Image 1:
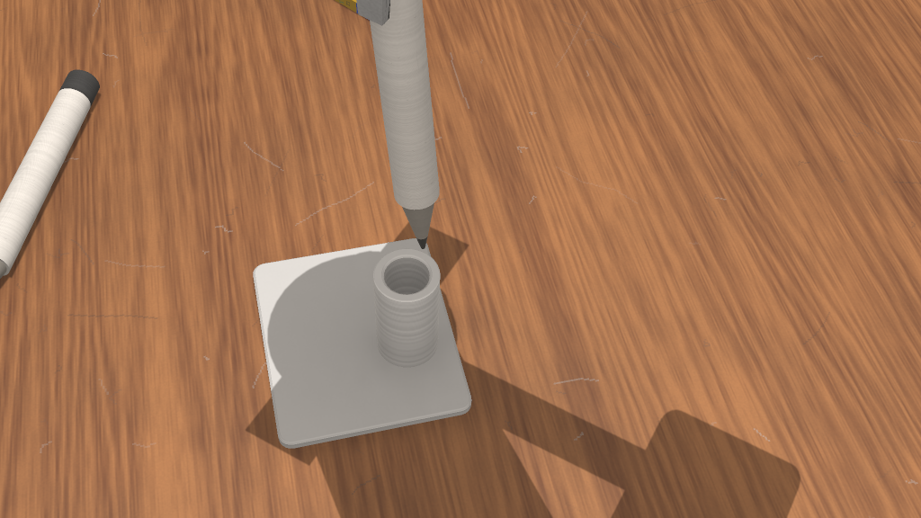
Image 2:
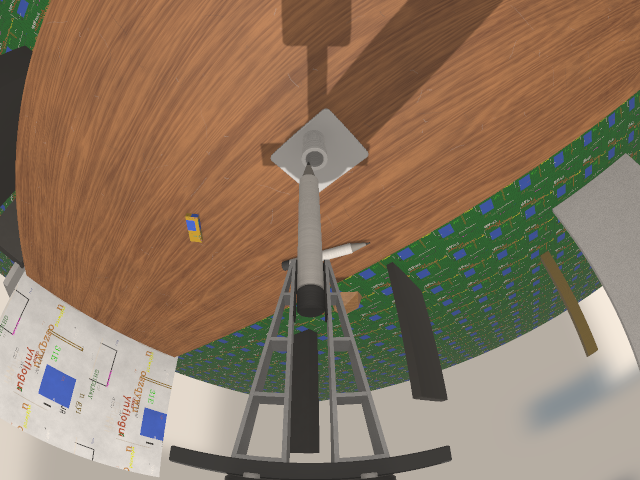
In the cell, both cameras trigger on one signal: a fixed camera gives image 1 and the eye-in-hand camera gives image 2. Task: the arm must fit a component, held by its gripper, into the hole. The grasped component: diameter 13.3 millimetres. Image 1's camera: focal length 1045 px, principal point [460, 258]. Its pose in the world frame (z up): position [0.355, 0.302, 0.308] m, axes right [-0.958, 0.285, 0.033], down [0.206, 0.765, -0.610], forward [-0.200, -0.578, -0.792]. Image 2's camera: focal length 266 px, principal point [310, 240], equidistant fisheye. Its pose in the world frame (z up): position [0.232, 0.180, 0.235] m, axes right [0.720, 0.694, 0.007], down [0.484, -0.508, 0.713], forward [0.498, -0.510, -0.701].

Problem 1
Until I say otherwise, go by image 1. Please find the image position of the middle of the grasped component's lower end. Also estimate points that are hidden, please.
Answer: [423, 247]
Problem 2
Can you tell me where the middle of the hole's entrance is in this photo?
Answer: [406, 274]
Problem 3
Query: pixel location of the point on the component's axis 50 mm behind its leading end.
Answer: [409, 129]
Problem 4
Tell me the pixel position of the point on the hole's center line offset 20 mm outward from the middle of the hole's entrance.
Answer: [406, 234]
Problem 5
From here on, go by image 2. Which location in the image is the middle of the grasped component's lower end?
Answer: [308, 162]
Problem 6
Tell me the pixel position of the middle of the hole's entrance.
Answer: [314, 159]
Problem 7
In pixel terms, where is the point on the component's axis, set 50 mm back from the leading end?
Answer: [309, 206]
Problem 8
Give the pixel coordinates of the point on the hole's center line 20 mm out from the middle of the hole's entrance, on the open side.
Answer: [315, 172]
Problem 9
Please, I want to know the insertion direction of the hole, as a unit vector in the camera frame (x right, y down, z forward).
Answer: [-0.01, -0.71, 0.70]
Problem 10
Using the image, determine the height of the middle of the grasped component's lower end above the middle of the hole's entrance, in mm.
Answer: 10 mm
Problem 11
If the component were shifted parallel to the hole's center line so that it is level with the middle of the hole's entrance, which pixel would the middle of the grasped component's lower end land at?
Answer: [308, 156]
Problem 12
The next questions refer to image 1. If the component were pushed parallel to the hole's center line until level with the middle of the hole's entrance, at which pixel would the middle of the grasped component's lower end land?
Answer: [422, 267]
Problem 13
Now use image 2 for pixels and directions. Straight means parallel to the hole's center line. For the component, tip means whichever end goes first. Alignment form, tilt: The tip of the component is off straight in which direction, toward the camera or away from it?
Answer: The tip is off straight by 5° toward the camera.
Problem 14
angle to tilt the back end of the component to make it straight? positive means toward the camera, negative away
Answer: +5°
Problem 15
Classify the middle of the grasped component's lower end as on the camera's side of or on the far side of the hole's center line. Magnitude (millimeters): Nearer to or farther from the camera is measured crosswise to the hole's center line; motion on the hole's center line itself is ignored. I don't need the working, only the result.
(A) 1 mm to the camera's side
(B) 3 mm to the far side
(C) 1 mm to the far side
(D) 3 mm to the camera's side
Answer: D
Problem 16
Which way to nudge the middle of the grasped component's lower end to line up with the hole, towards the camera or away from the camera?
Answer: Away
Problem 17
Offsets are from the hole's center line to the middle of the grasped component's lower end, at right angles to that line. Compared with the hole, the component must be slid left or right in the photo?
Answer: Right
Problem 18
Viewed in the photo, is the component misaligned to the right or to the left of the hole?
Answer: Left
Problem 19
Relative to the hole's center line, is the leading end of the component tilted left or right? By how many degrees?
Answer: 0°
